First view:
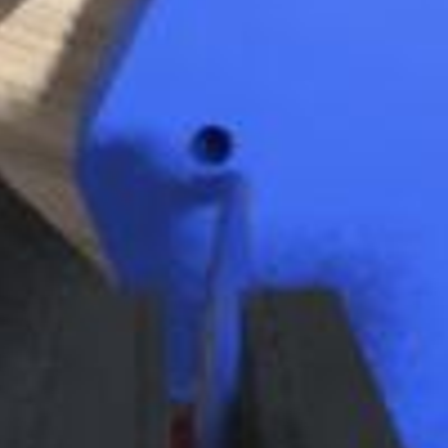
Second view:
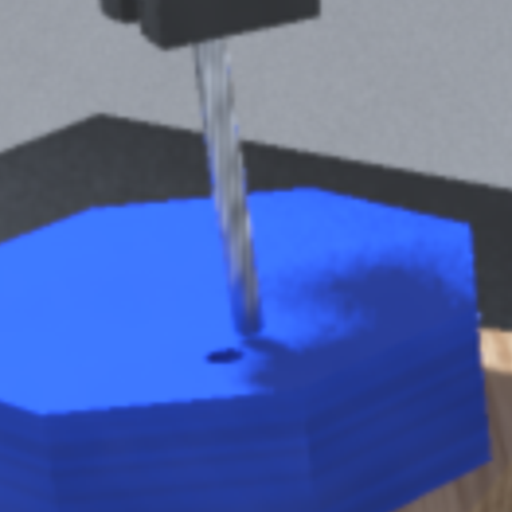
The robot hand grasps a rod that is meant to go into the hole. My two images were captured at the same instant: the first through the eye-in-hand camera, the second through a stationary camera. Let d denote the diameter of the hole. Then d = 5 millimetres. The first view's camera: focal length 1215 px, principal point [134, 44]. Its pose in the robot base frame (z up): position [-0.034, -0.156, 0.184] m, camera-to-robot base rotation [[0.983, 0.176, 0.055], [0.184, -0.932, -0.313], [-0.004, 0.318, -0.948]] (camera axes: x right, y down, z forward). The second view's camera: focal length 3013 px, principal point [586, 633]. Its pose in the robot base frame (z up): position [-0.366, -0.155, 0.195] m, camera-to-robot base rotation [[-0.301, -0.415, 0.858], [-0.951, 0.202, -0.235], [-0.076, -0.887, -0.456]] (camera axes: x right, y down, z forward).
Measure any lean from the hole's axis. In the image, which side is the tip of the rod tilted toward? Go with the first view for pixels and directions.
Right
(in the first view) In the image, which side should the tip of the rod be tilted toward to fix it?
Left
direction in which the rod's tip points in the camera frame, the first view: [0.12, -0.27, 0.96]
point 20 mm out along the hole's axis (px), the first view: [223, 227]
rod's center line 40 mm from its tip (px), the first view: [218, 379]
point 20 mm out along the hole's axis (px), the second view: [203, 203]
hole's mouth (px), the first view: [212, 146]
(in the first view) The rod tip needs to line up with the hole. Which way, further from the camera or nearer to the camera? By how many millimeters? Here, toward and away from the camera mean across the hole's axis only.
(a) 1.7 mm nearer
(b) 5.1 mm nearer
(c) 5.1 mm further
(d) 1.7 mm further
b
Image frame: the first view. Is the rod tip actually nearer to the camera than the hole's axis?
no
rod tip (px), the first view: [238, 190]
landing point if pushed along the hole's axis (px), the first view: [236, 183]
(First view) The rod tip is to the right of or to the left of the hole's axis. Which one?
right
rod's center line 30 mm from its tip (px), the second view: [218, 107]
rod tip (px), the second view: [249, 328]
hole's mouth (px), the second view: [225, 356]
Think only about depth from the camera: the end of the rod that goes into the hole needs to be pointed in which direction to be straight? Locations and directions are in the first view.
Toward the camera
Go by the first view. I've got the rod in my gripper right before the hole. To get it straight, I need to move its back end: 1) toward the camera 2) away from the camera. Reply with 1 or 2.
2
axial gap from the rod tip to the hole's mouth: 1.7 mm
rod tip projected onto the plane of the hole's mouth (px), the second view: [250, 340]
